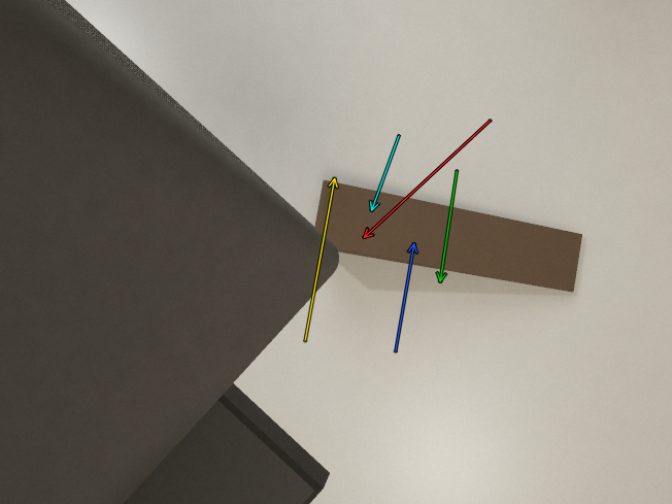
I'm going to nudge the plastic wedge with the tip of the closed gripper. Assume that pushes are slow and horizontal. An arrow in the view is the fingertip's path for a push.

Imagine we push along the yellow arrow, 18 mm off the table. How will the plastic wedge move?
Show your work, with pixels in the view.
The push goes from (305, 340) to (334, 178).
In the view, it goes mostly up.
The center of mass is at (417, 233).
The push's line passes left of the center of mass.
Pushing up, left of the center of mass, turns it clockwise.
Answer: It slides, and turns clockwise by about 30° (seen from above).
